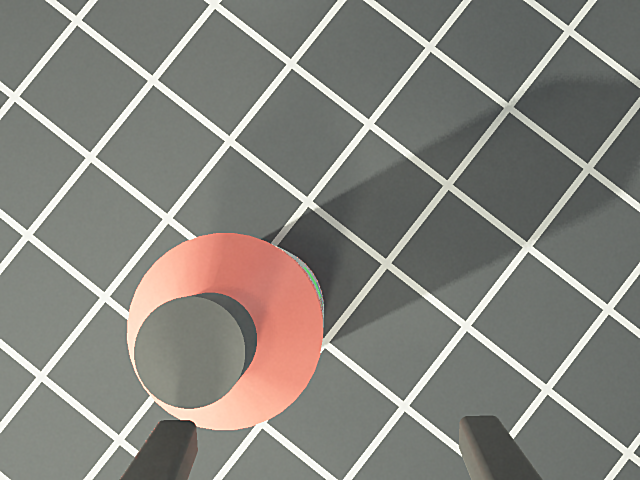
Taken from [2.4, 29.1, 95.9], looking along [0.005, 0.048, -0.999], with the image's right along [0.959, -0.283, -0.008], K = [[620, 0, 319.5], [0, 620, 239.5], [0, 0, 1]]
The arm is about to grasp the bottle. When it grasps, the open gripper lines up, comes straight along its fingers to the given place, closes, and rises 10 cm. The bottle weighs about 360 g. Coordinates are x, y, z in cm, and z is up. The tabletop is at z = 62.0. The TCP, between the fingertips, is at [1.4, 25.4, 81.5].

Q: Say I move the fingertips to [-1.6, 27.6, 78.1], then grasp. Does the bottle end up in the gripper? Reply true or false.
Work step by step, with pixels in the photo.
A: Open fingertips: [101, 361] and [311, 358]
Their height above the table: 16.1 cm
Way in: clear.
The fingers overlap it by 2.3 cm from their tips.
Width at the pads: 2.7 cm
Once gripped, the pads press on it about 10° from head-on.
Weight: about 360 g
Center of mass: [245, 318]
The pads can hold that.
Answer: true

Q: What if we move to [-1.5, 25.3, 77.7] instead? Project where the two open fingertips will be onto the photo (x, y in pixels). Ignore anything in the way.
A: [131, 436] and [338, 433]

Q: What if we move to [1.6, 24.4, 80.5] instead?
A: [225, 465] and [471, 461]
